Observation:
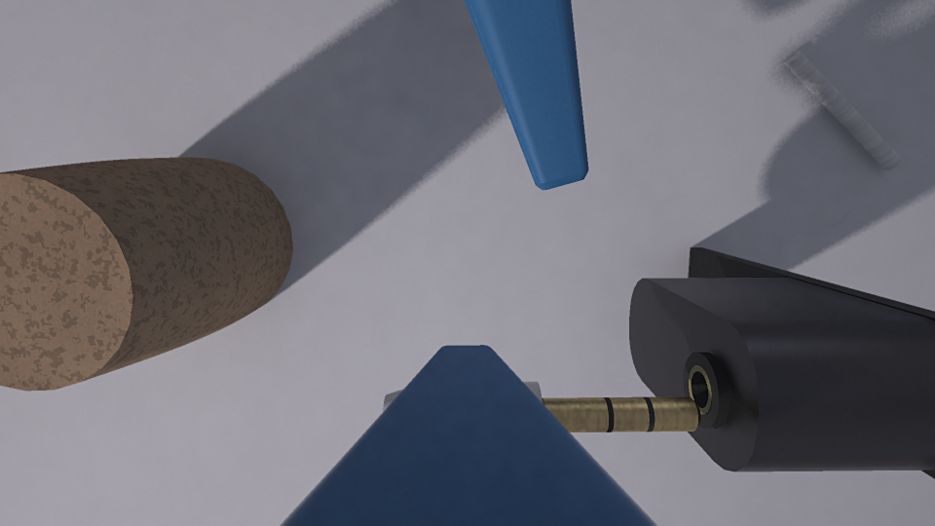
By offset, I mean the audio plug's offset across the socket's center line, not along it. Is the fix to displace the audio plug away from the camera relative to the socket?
Yes
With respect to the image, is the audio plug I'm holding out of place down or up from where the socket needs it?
down
